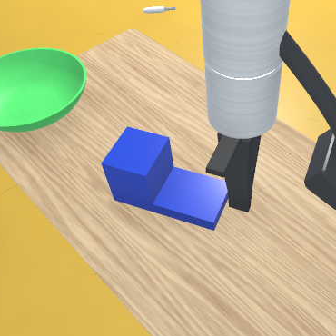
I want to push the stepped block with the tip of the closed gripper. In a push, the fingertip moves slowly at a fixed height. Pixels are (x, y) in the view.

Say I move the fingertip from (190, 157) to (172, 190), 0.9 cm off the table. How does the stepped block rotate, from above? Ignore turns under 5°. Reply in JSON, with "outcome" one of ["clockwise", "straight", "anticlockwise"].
{"outcome": "clockwise"}
